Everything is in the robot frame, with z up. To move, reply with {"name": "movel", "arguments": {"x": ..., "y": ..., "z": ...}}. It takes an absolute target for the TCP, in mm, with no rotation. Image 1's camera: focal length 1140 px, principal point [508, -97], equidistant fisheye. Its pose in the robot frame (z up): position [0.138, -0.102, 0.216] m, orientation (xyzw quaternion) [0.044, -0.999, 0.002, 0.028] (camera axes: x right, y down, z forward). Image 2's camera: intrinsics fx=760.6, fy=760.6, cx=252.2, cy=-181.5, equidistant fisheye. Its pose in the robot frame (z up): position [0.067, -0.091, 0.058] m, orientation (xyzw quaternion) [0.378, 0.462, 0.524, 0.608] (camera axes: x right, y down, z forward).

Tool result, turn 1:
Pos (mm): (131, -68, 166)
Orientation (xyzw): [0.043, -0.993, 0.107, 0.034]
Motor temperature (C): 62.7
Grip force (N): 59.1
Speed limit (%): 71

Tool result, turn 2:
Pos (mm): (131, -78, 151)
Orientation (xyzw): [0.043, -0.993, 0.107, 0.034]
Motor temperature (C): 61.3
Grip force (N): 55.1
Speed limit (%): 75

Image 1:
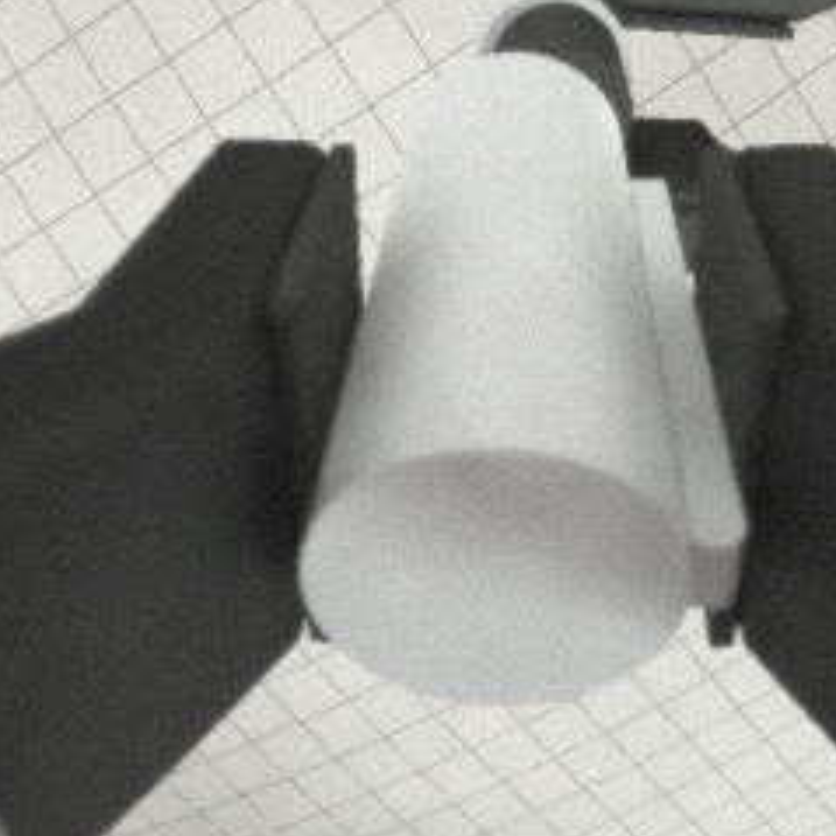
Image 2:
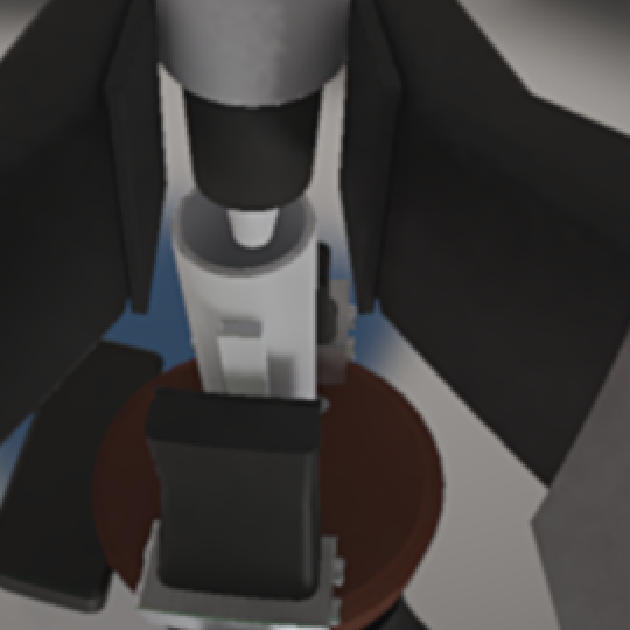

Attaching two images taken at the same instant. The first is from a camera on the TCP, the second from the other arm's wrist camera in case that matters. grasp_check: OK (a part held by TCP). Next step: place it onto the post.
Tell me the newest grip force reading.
55.1 N

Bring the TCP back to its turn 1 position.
{"name": "movel", "arguments": {"x": 131, "y": -68, "z": 166}}

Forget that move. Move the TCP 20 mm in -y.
{"name": "movel", "arguments": {"x": 131, "y": -98, "z": 151}}

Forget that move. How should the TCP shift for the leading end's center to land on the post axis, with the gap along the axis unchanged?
{"name": "movel", "arguments": {"x": 125, "y": -77, "z": 151}}
